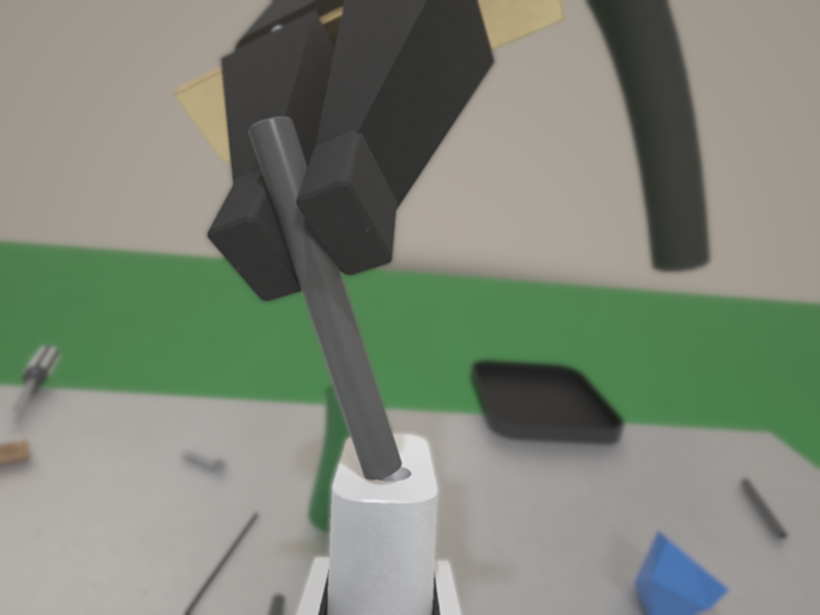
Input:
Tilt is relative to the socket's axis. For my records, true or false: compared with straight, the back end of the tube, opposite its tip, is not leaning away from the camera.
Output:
True
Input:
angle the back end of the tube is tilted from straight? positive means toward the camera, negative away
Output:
+5°
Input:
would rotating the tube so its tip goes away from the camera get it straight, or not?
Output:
no
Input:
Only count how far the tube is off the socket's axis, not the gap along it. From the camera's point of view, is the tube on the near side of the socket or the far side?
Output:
The near side.
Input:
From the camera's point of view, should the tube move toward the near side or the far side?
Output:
Toward the far side.
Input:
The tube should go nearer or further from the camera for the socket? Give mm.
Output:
Further, 2 mm.
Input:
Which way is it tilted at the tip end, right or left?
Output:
right
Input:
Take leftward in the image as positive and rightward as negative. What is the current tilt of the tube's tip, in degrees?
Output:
-19°
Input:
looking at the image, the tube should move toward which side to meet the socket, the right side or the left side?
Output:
the right side
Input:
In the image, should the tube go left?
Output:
No
